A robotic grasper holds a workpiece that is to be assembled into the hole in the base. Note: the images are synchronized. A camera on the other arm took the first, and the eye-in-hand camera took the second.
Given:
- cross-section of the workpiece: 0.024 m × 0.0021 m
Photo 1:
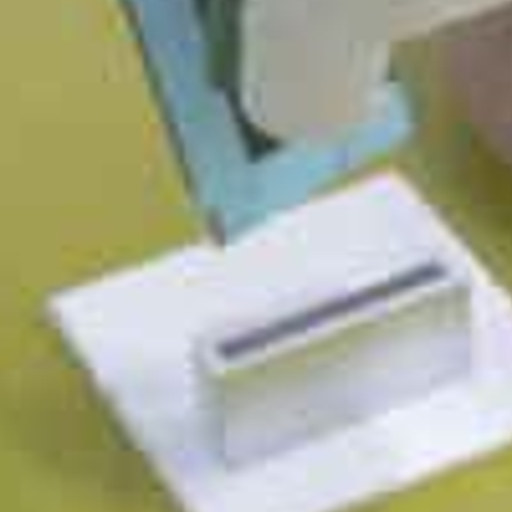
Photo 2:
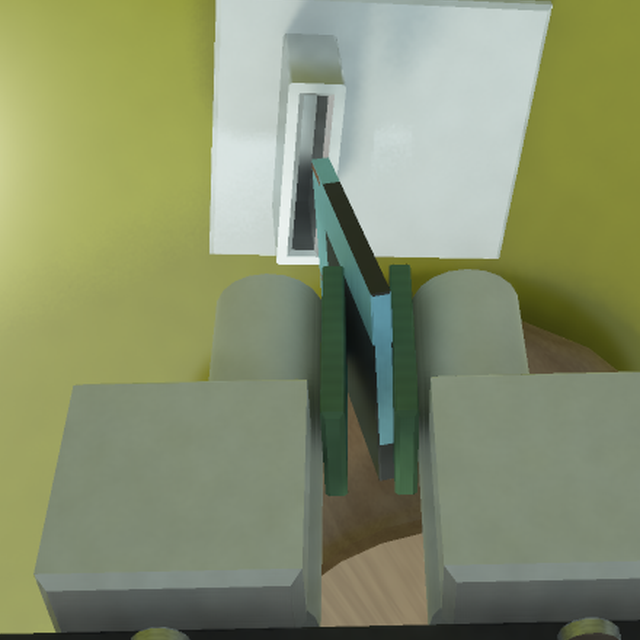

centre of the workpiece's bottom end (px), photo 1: (311, 188)
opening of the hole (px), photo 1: (330, 305)
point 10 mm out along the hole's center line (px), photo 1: (322, 231)
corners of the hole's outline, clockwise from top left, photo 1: (213, 339), (429, 256), (443, 272), (226, 357)
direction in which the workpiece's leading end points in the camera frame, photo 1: [0.22, 0.79, 0.57]
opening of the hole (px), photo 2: (309, 179)
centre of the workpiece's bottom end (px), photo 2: (325, 243)
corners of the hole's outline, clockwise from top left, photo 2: (304, 97), (328, 98), (314, 253), (292, 252)
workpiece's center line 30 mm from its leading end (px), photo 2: (380, 380)
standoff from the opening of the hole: 15.0 mm
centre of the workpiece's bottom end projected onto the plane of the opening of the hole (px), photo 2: (317, 178)
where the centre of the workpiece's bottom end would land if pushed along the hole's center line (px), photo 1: (323, 301)
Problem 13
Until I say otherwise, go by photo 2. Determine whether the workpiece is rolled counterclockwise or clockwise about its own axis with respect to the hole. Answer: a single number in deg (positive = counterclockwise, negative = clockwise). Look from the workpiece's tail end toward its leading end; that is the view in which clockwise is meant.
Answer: 7
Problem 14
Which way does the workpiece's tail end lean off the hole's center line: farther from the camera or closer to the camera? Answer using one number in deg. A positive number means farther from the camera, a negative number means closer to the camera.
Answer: -7
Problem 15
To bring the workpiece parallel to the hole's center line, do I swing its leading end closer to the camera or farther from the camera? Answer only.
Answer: closer
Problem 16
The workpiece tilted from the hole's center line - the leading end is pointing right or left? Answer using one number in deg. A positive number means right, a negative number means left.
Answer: -7
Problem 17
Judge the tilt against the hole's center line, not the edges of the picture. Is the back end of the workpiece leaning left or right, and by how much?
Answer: Right, 7°
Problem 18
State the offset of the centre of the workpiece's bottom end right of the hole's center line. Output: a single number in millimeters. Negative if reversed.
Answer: 1.0
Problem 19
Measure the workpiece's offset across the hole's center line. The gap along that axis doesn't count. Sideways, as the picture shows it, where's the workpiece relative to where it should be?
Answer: Too far right
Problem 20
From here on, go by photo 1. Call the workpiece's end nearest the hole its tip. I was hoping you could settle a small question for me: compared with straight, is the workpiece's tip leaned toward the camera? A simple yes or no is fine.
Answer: Yes
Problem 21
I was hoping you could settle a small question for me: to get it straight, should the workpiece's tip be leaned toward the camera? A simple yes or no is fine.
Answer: No
